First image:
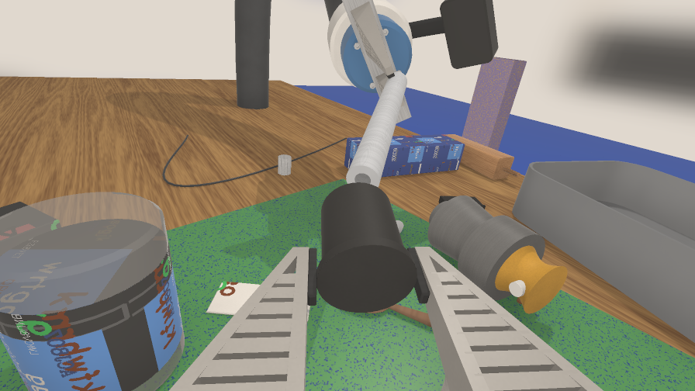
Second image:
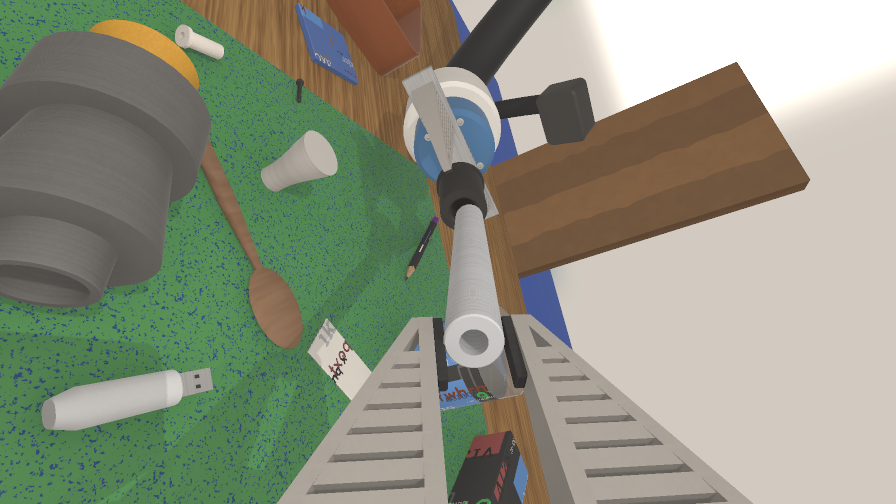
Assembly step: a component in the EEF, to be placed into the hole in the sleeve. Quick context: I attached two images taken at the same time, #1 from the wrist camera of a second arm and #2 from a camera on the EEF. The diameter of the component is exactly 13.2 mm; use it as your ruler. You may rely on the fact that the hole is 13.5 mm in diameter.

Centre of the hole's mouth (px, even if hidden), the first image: (356,211)
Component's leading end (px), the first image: (362,180)
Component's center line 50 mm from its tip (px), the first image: (382,125)
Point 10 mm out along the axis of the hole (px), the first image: (353,195)
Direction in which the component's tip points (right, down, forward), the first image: [-0.24, 0.59, -0.77]
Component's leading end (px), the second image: (469,217)
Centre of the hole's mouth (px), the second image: (463,210)
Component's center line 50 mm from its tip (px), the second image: (470,248)
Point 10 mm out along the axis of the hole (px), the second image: (464,220)
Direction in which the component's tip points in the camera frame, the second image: [0.05, -0.31, 0.95]
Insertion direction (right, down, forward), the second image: [-0.03, -0.58, 0.82]
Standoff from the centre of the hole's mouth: 0.016 m
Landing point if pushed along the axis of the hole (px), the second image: (466,202)
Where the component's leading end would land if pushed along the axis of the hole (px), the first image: (367,204)
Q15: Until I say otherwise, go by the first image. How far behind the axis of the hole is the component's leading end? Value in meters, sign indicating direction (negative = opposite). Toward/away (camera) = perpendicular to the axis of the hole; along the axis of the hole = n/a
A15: -0.003
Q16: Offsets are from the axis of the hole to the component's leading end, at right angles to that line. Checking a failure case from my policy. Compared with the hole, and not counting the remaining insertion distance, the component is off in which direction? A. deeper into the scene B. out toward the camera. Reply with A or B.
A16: B
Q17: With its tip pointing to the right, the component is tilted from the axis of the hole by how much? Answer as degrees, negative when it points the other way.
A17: -17.8
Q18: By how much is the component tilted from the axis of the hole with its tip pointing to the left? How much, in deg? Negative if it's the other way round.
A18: 17.8
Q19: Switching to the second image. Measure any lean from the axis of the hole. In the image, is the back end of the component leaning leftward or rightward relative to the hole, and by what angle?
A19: Leftward, 1.6°
